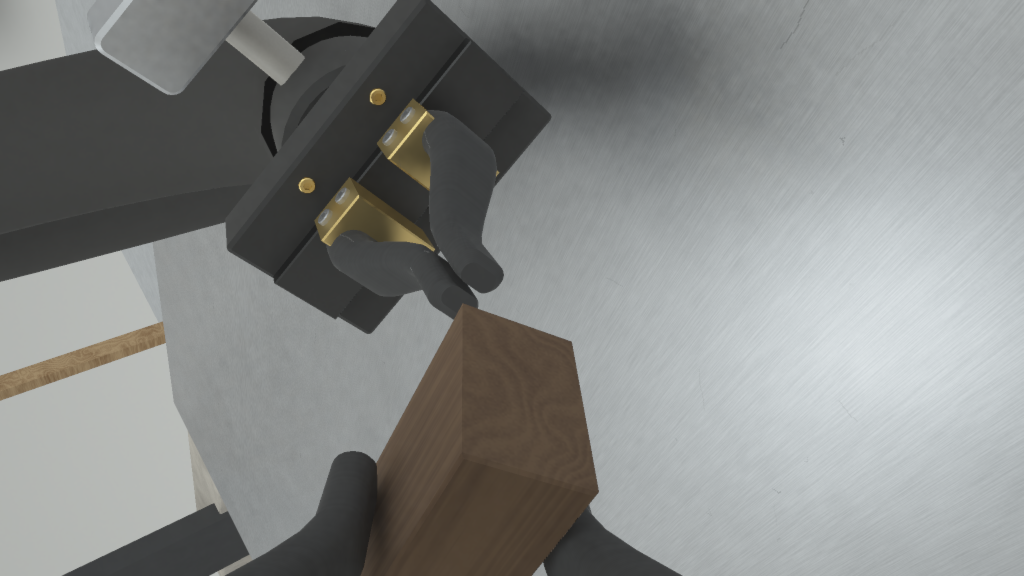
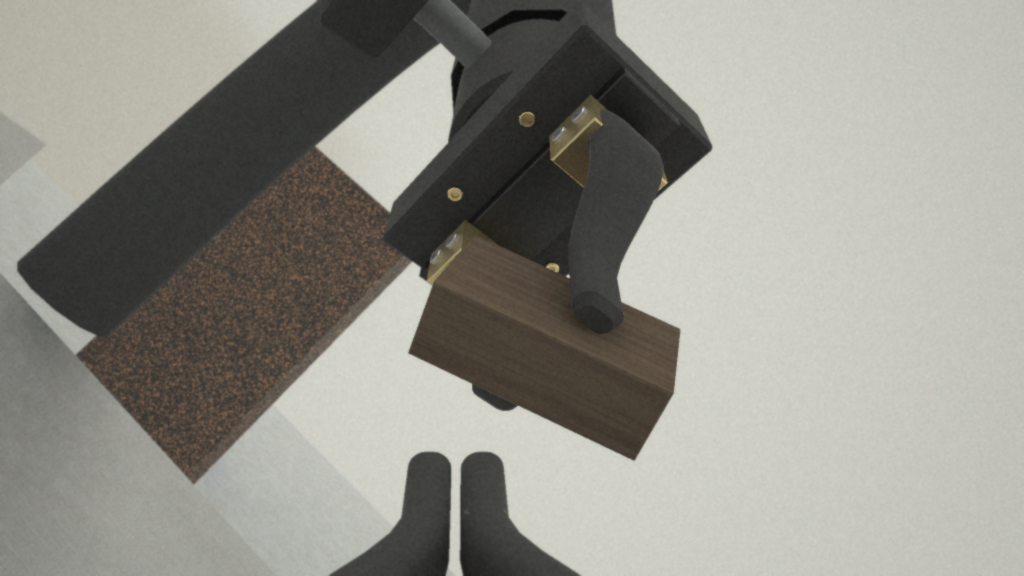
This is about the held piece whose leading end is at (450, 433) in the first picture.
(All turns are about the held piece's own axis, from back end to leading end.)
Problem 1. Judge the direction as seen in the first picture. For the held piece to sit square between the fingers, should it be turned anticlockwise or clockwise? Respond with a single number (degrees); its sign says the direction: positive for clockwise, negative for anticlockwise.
-23
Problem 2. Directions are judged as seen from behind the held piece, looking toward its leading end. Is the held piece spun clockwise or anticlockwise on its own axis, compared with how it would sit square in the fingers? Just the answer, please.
Clockwise
